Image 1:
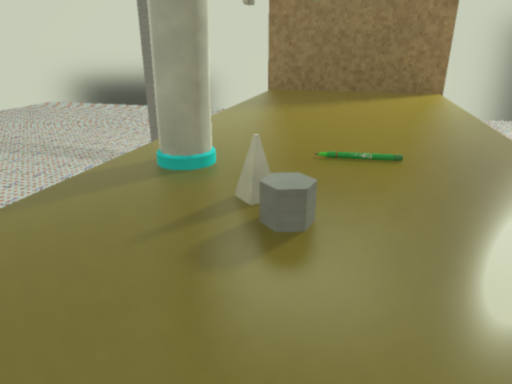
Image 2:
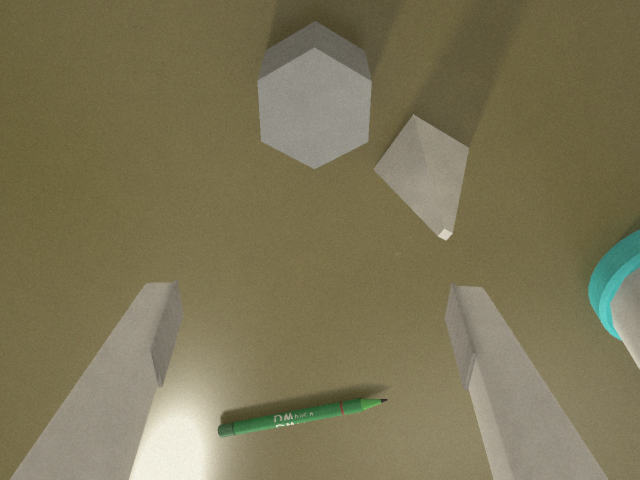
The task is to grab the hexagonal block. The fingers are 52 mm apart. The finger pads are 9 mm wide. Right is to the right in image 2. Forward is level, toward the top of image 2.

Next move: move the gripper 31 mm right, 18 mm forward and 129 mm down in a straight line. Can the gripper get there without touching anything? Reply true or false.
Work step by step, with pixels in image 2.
Path of the gripper's tip: (314, 298) to (401, 27)
Height above the table: 198 mm to 70 mm
Nothing is in the way.
Answer: true
